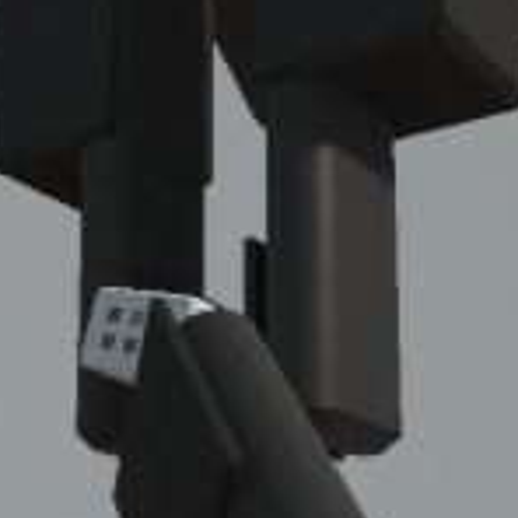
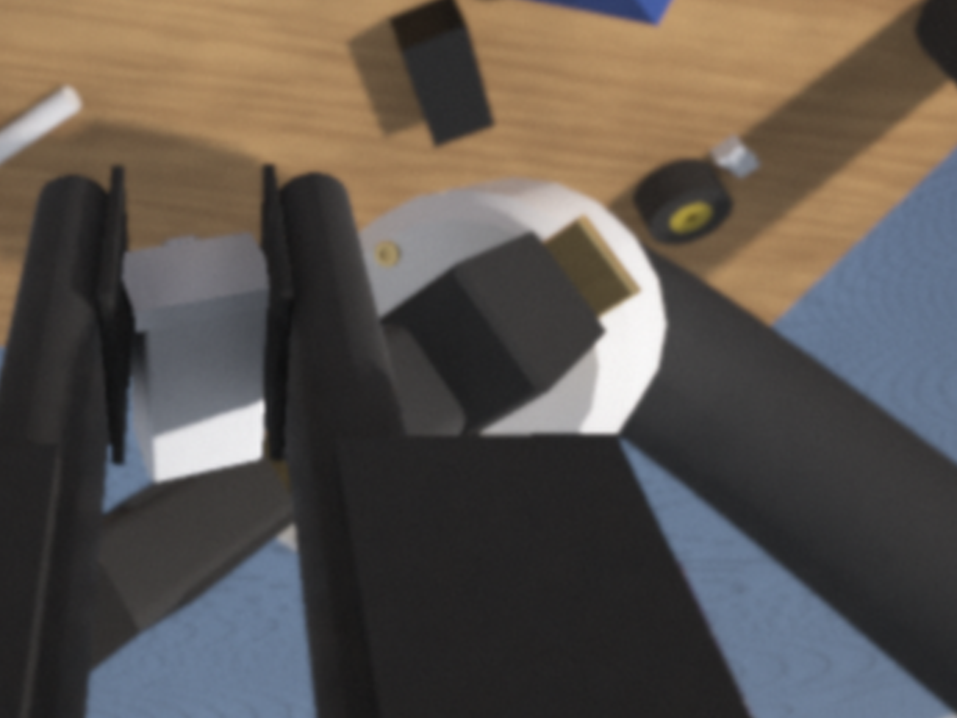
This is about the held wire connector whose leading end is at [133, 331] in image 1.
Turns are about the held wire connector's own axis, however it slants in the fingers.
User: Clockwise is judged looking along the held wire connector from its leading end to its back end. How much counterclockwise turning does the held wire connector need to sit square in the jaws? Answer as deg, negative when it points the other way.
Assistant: +15

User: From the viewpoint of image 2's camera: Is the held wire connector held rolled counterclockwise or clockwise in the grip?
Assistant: counterclockwise
